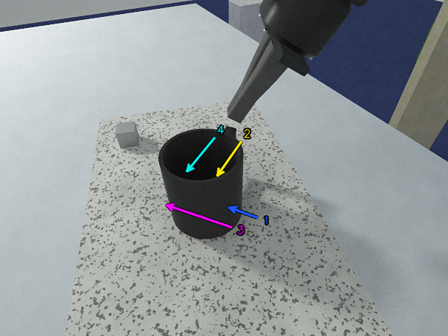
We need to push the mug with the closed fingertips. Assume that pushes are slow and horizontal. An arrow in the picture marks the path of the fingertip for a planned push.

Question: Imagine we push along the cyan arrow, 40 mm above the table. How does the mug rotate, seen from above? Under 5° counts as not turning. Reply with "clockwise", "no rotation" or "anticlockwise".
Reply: anticlockwise
